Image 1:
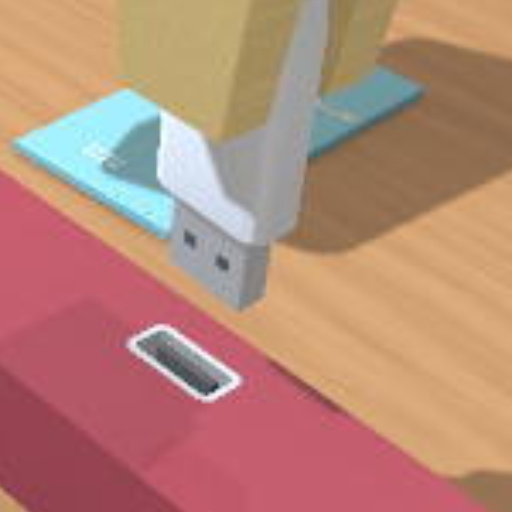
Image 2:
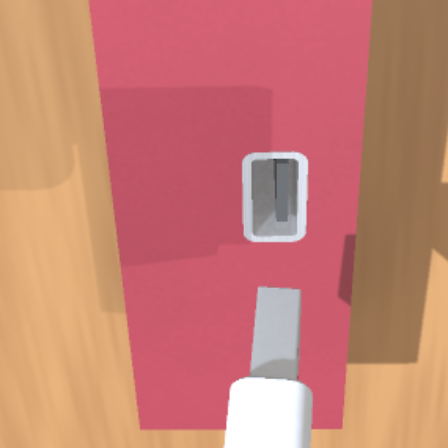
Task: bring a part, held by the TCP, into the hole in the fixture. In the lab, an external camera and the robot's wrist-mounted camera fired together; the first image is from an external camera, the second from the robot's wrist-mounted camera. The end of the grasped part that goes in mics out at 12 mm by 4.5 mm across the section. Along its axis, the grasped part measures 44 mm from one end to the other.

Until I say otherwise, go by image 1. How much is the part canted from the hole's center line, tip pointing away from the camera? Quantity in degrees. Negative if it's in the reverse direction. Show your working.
If it were straight, the part would be seen about 54° from end-on
It's seen about 48° from end-on
Its tail end leans 54 - 48 = 6° towards the camera, so its tip points away from the camera
Final answer: 6

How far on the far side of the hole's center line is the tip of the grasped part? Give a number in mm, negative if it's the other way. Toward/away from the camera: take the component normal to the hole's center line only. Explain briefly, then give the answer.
Image 1: tip at (215, 279), hole at (183, 362)
Image 2: tip at (279, 319), hole at (274, 198)
Let g be the gap along the axis, d the offset away from image 1's camera, and s the offset to the right in image 1
s ≈ 2.4 mm
In image 1 it looks 10.3 mm out along the axis: 0.78 g + 0.63 d = 10.3
In image 2 it looks 12.8 mm out along the axis: 0.73 g - 0.42 d + 0.54 s = 12.8
Solving: g = 14.7 mm, d = -1.8 mm
Final answer: -1.8

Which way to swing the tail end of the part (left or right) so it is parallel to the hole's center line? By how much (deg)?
Right, 1°
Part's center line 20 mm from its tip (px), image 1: (231, 146)
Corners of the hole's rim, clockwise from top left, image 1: (133, 344), (162, 328), (234, 380), (204, 397)
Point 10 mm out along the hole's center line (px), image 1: (192, 298)
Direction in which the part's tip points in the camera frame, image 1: [-0.04, 0.76, 0.65]
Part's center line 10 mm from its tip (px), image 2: (273, 402)
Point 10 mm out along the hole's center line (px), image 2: (277, 266)
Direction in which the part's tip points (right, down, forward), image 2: [0.11, -0.70, 0.71]
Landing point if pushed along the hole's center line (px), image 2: (275, 216)
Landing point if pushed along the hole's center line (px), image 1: (201, 374)
